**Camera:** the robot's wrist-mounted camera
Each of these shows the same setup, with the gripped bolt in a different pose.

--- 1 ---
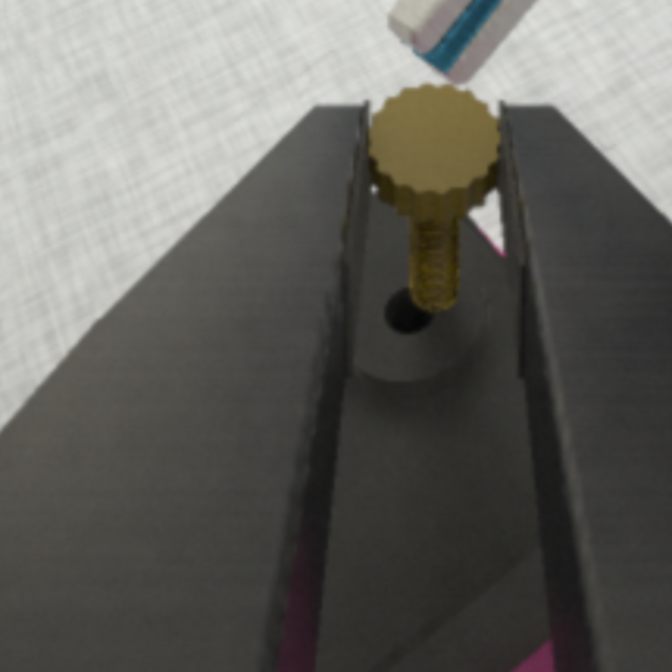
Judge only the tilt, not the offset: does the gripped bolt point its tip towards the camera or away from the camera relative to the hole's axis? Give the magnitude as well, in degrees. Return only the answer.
Away, 5°

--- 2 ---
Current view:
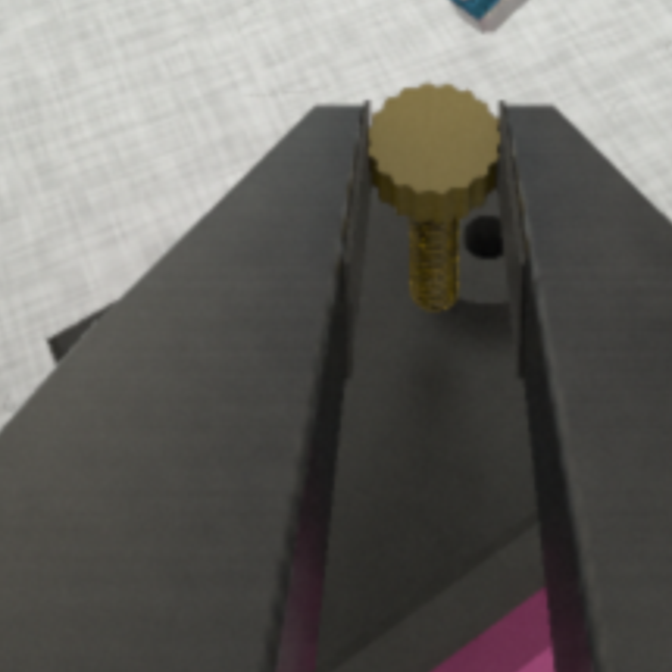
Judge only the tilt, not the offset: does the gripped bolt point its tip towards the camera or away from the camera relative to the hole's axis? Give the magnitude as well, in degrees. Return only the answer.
0°
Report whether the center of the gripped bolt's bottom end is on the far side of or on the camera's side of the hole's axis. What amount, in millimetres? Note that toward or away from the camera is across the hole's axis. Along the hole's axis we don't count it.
Camera's side, 9.4 mm

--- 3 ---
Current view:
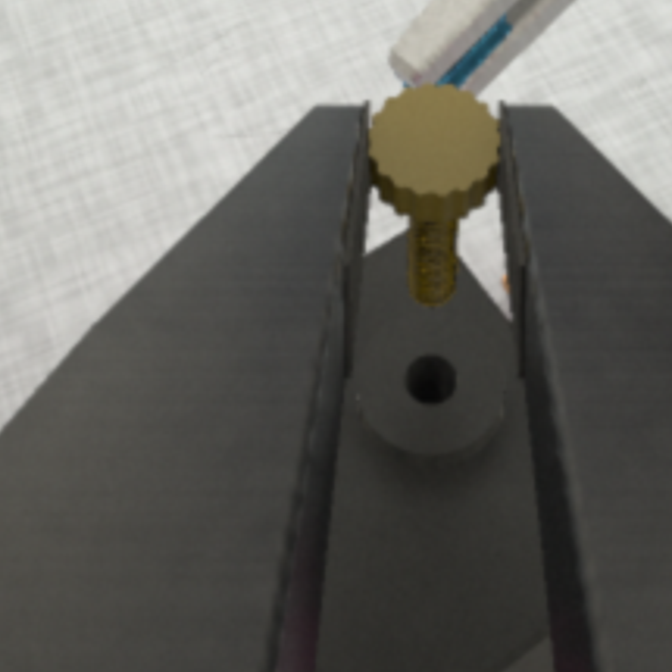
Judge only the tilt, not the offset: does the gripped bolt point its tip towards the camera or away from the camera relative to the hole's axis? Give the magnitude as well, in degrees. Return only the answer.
Towards, 1°
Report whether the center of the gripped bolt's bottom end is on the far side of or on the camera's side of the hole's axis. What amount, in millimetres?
Far side, 6.4 mm

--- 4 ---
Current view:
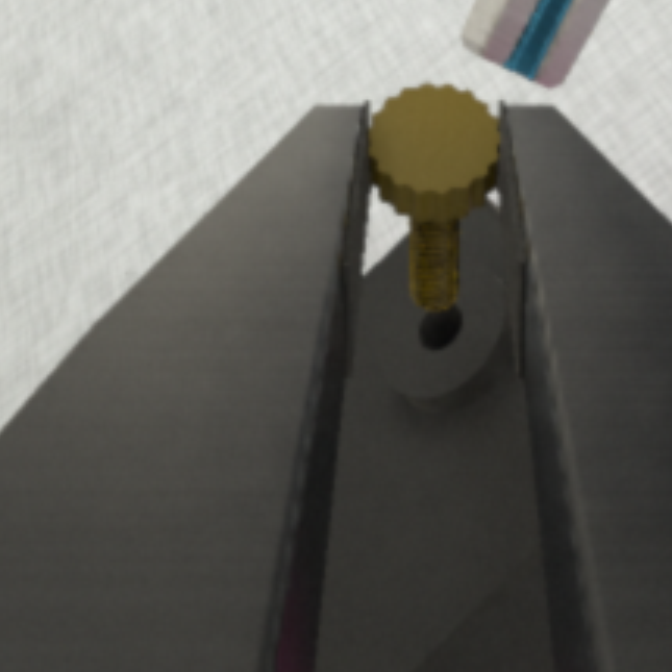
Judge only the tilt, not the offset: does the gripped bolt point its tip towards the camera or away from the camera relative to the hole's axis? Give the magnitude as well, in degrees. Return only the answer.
Away, 24°
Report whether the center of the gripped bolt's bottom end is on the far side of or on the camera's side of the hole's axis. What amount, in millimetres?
Camera's side, 2.9 mm

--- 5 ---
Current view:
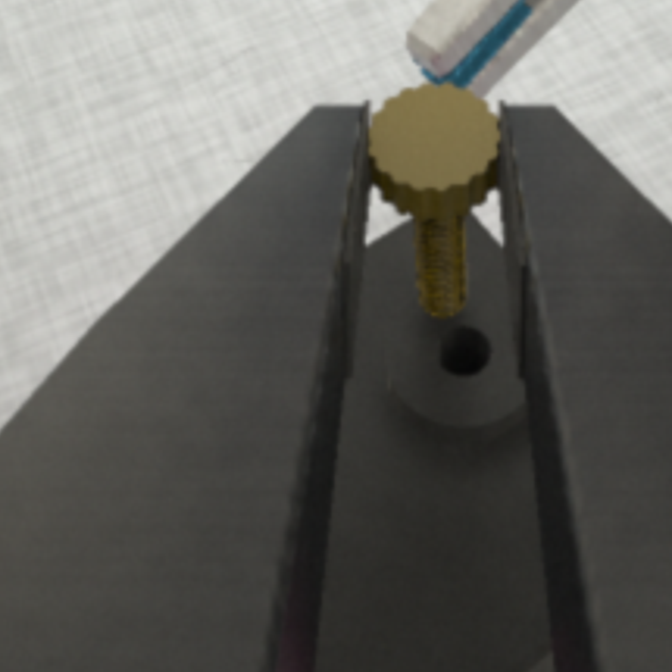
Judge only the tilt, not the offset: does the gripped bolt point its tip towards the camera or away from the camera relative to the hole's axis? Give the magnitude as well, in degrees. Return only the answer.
Towards, 1°
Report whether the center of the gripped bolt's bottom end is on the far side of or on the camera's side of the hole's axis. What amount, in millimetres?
Far side, 6.4 mm

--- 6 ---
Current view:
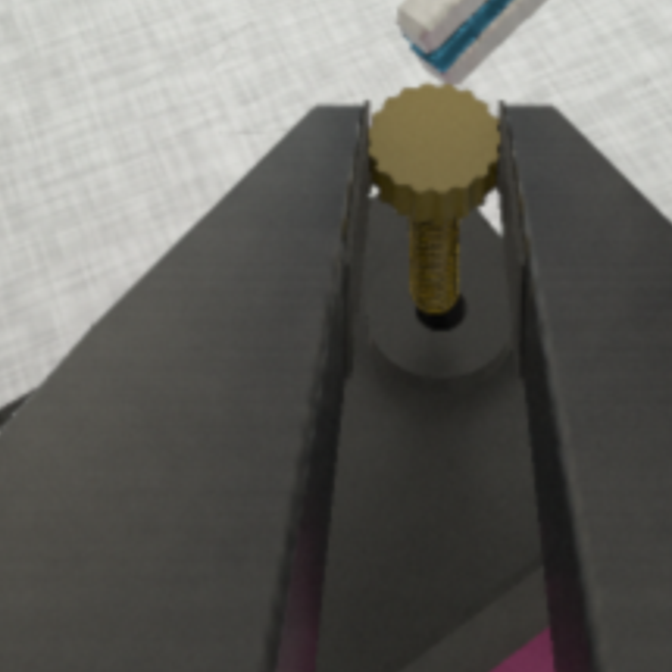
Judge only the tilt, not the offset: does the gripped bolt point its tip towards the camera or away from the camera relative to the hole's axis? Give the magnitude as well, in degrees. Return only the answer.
0°
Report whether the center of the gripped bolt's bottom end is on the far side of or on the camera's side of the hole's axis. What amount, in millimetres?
Camera's side, 1.6 mm

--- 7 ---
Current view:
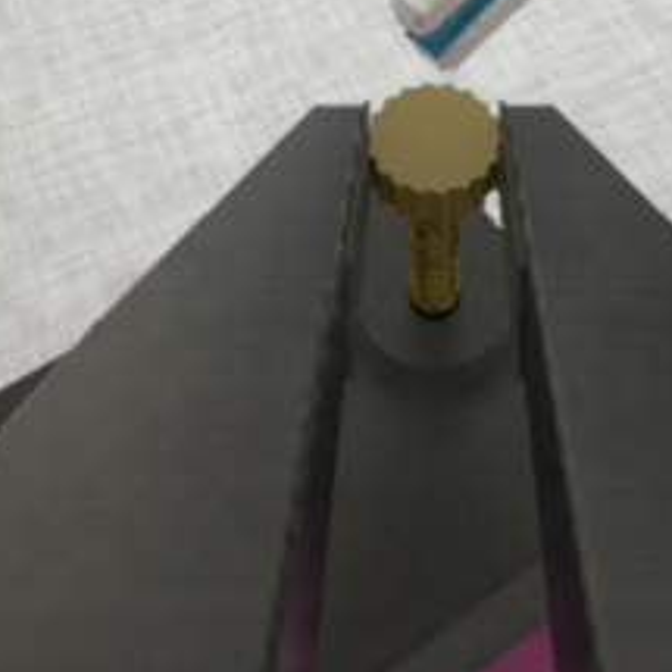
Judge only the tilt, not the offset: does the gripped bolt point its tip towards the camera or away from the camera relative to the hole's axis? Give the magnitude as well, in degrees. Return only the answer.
0°
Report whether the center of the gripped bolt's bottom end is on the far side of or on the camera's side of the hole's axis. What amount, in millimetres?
0.0 mm

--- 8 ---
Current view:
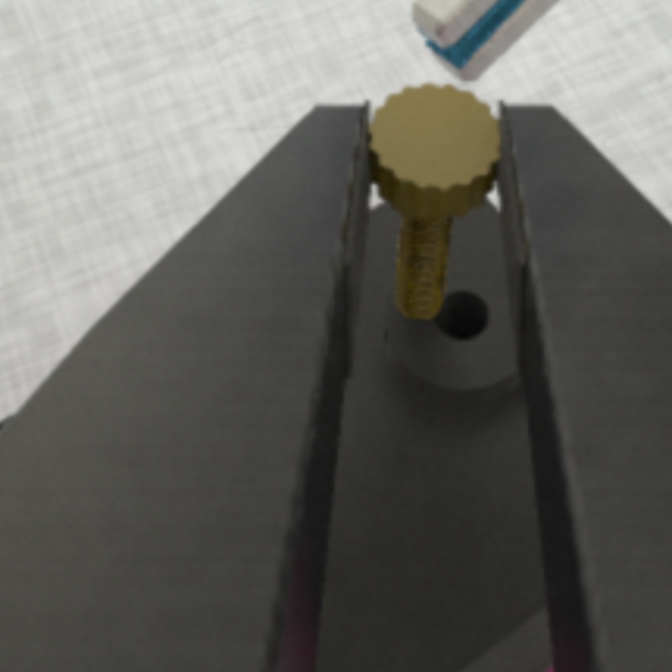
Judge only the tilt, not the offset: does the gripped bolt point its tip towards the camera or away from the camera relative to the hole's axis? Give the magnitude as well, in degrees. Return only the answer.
Towards, 3°
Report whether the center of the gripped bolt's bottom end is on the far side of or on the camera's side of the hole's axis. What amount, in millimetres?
Far side, 1.9 mm
